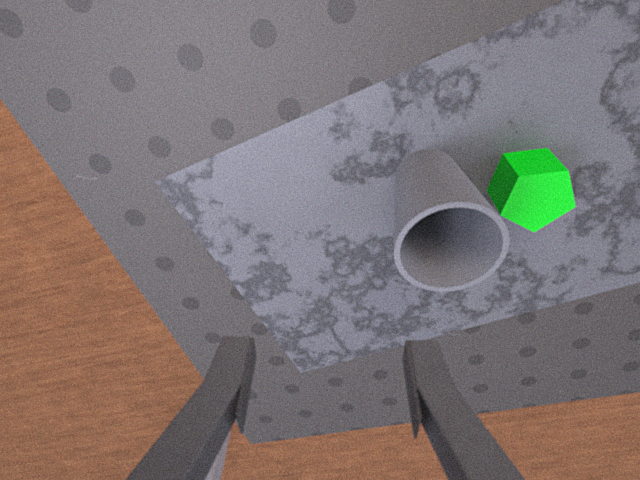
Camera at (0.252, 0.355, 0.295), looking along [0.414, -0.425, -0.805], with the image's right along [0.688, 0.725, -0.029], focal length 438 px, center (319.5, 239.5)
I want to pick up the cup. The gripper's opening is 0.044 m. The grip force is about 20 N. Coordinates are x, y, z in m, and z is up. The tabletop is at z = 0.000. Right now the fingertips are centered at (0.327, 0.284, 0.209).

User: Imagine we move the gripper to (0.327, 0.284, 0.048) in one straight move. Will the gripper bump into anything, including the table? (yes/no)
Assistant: no

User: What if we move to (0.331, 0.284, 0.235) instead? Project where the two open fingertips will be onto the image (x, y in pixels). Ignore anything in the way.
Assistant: (251, 434) and (425, 439)

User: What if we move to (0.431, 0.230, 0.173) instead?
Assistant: (346, 439) and (432, 441)
